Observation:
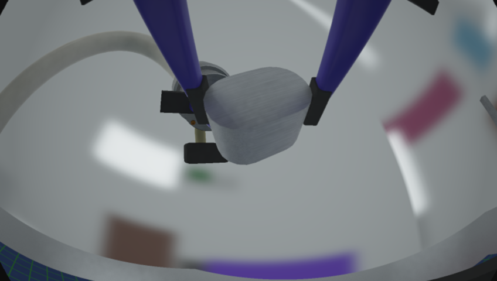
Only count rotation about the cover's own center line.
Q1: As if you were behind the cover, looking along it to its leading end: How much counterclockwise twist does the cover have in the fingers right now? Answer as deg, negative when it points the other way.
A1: 25.1
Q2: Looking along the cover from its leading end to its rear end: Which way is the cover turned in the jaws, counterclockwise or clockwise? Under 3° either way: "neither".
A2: clockwise
